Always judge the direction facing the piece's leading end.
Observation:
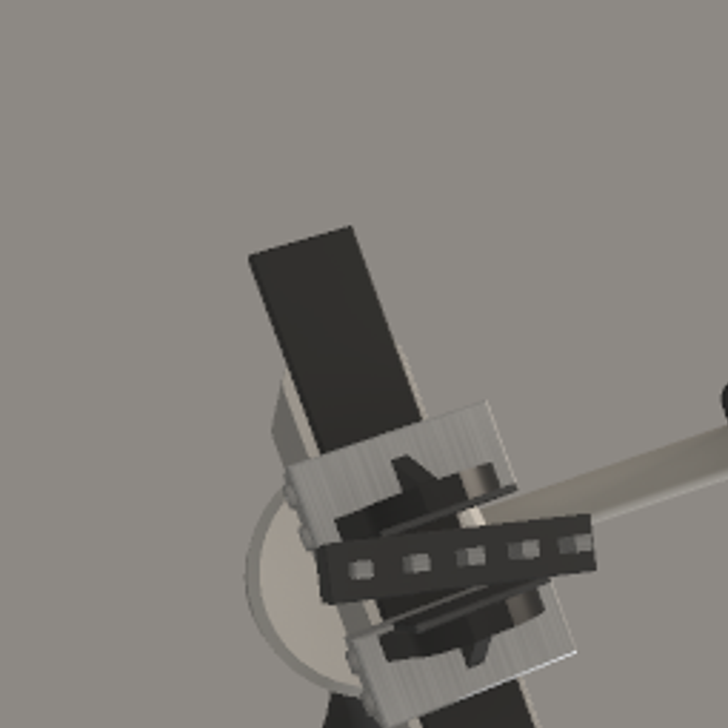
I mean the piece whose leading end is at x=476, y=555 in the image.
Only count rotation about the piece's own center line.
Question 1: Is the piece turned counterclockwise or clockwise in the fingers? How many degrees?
clockwise, 13°
